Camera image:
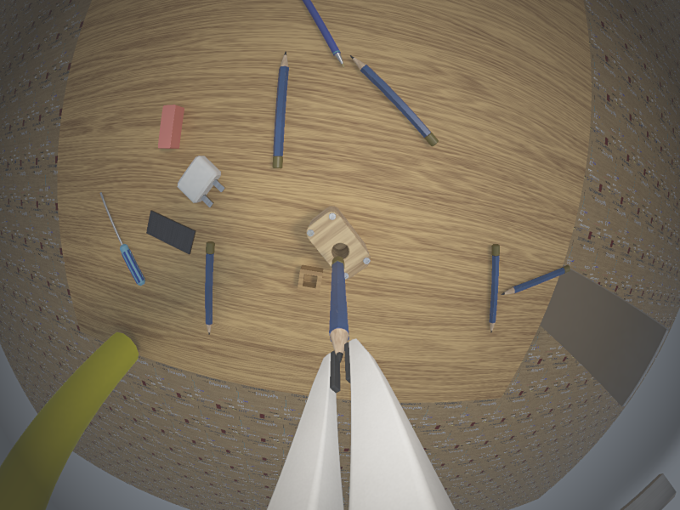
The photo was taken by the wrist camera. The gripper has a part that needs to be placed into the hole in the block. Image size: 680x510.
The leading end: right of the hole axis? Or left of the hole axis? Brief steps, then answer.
Leading end at [338, 261], hole at [340, 251]
Gap along the axis ≈ 29.0 mm
Pushed straight in, it lands at [337, 251]
Its miss has a component of 2.6 px left
Scale that way ≈ 1.05 px/mm
Offset = 2.6 / 1.05 = 2.5 mm
Answer: Left

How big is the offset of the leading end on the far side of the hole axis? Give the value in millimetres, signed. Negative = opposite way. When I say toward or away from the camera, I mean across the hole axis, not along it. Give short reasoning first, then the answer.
Leading end at [338, 261], hole at [340, 251]
Gap along the axis ≈ 29.0 mm
Pushed straight in, it lands at [337, 251]
Its miss has a component of 0.2 px away from the camera
Scale that way ≈ 1.01 px/mm
Offset = 0.2 / 1.01 = 0.2 mm
Answer: 0.2

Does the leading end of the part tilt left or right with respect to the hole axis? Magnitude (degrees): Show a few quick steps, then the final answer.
Leading end at [338, 261]
50 mm back along its center line: [338, 285]
If it were straight, that would be at [338, 286]
The difference has a component of 0.2 px left
At about 1.47 px/mm, that's 0.2 / 1.47 = 0.1 mm
Its back end leans asin(0.1 / 50) = 0° that way
Answer: 0 degrees

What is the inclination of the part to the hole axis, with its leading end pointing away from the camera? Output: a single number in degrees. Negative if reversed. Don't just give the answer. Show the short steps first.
If it were straight, the part would be seen about 19° from end-on
It's seen about 19° from end-on
Its back end leans 19 - 19 = 0°
Answer: 0

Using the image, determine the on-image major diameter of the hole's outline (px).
18 px

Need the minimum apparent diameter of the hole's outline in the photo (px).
17 px

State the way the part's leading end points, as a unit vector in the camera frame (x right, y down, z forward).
[-0.01, -0.30, 0.95]

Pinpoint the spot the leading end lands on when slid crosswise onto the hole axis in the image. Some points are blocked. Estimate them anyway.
[340, 261]
